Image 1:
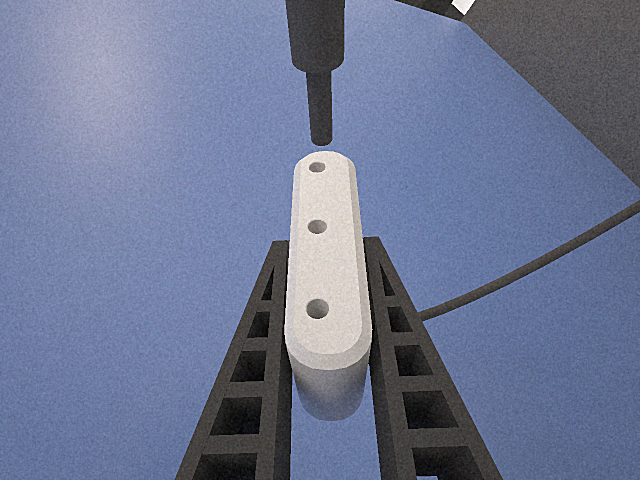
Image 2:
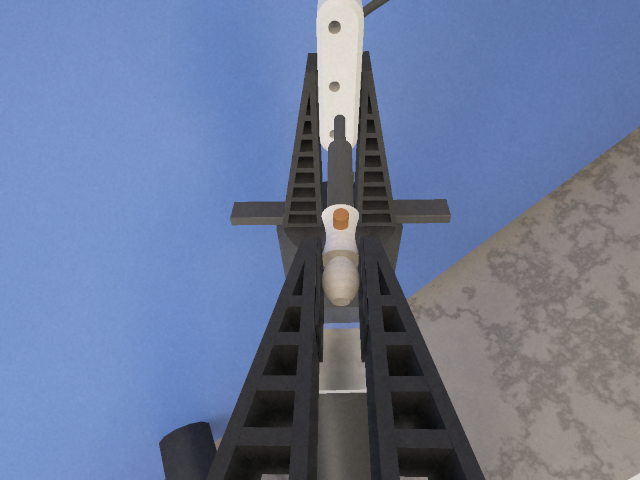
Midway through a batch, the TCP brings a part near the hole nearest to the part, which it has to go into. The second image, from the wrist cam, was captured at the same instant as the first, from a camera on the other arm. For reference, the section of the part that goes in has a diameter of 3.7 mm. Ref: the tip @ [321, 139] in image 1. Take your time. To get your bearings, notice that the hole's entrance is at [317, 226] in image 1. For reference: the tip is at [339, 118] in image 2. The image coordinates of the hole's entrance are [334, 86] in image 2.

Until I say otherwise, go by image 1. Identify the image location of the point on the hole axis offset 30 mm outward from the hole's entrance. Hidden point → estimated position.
[308, 94]
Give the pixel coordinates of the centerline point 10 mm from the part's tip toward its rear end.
[319, 86]
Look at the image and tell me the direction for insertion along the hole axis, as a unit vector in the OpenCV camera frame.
[0.04, 0.65, 0.76]
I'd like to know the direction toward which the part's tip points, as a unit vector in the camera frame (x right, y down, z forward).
[0.04, 0.56, 0.82]
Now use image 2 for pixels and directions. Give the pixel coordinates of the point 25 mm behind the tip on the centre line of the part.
[340, 173]
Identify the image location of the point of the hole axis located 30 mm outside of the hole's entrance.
[334, 133]
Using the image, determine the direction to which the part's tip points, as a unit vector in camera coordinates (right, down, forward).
[0.03, -0.82, 0.57]
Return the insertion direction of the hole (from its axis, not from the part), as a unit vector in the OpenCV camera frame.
[0.02, -0.75, 0.66]
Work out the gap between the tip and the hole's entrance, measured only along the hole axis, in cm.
2.18
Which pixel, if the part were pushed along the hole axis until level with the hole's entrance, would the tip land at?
[339, 86]
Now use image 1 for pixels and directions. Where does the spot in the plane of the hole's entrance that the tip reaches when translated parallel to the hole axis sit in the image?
[325, 225]
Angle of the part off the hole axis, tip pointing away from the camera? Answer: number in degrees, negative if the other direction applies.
6
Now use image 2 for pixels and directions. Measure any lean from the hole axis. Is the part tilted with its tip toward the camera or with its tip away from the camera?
It's tilted 6° with its tip toward the camera.
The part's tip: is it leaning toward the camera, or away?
toward
